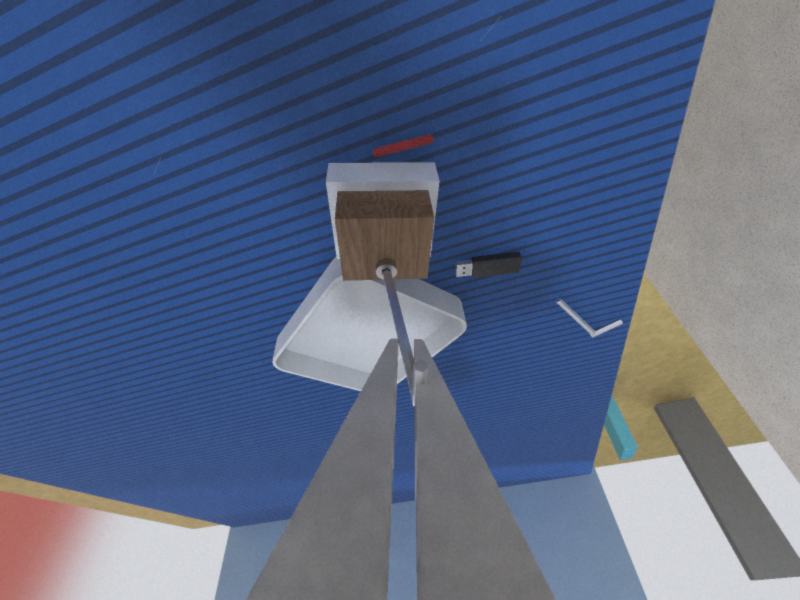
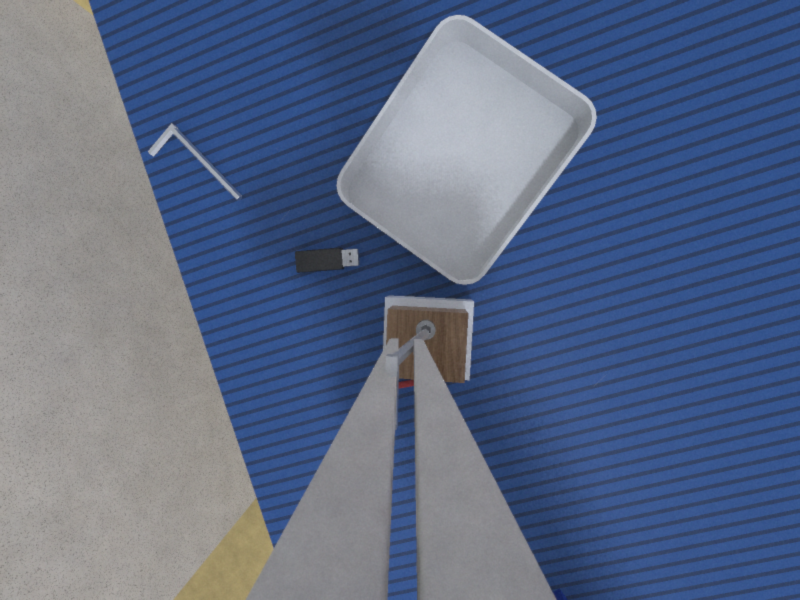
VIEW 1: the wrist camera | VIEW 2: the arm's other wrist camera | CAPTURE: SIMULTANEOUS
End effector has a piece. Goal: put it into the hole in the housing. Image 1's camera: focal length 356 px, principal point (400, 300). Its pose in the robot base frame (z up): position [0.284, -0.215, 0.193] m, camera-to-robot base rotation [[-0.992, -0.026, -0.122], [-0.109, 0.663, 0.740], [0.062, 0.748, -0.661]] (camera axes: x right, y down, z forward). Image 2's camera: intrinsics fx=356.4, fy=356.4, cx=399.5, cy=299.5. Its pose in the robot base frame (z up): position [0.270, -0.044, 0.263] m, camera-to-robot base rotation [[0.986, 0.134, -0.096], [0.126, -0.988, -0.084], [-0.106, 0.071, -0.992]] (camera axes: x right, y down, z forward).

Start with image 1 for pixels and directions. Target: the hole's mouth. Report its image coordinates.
(386, 272)
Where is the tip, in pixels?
(386, 273)
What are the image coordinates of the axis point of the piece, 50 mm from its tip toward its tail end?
(405, 348)
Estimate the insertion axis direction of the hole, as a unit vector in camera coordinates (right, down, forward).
[-0.06, -0.75, 0.66]
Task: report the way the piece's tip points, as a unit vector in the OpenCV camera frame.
[-0.20, -0.74, 0.65]
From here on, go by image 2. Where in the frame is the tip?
(425, 333)
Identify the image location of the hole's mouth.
(425, 330)
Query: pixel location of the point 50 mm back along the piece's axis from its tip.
(406, 349)
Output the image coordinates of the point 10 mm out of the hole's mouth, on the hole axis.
(425, 332)
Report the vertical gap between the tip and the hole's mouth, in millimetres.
2.3 mm
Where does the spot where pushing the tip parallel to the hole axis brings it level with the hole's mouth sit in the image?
(425, 332)
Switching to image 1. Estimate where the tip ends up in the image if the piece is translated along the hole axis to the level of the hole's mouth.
(386, 270)
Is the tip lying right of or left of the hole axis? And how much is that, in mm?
right, 0.1 mm
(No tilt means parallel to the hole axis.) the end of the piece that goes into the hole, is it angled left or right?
left
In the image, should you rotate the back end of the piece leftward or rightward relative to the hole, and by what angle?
Leftward, 8°
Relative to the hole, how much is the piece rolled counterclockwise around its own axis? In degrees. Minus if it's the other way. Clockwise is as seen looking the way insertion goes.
1
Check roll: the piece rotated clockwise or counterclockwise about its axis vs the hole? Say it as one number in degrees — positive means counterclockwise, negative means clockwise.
1
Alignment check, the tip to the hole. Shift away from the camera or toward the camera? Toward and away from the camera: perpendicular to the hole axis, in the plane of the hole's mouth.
away
